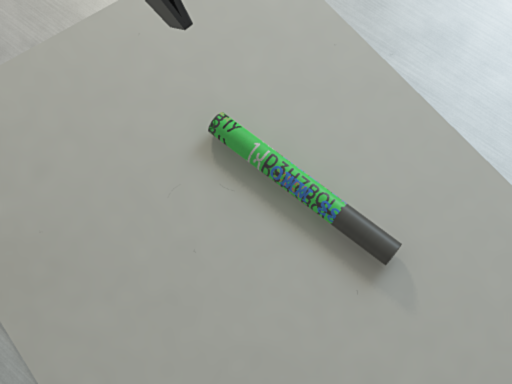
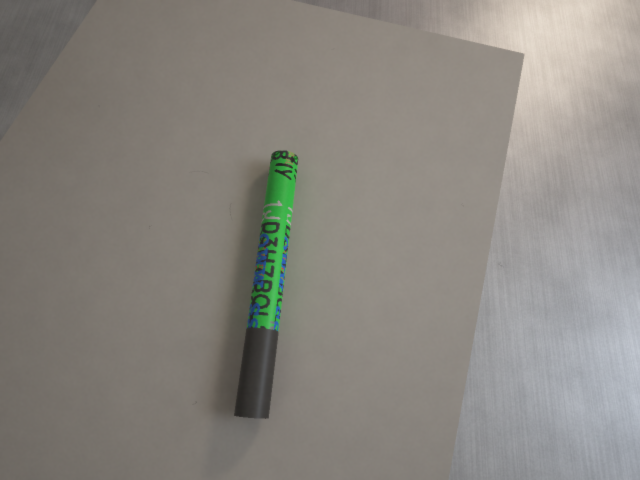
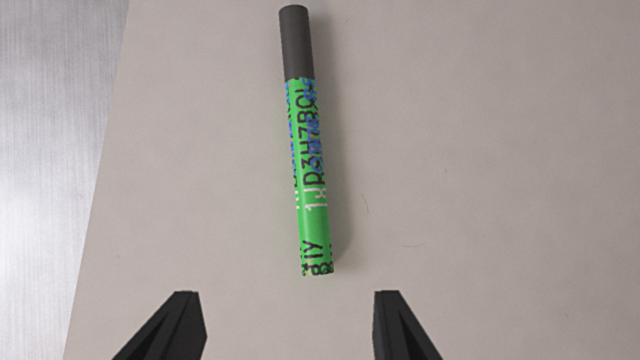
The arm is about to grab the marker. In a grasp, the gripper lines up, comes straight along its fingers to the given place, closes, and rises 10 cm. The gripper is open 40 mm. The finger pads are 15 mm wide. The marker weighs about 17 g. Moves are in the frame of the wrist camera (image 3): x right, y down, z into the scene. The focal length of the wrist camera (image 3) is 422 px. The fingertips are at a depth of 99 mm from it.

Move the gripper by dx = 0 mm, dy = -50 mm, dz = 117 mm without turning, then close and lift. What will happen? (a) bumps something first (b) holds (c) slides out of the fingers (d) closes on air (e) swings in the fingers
b

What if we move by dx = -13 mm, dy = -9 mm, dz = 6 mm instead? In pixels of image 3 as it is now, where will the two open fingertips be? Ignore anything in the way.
(157, 269) and (317, 268)

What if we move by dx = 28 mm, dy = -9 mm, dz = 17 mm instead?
(322, 260) and (468, 259)

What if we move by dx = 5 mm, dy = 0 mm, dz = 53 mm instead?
(257, 267) and (368, 267)

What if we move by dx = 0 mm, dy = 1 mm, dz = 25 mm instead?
(228, 292) and (363, 292)

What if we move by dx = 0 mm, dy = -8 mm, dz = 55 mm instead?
(245, 244) and (354, 243)

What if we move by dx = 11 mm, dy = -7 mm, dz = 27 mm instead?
(263, 263) and (396, 262)
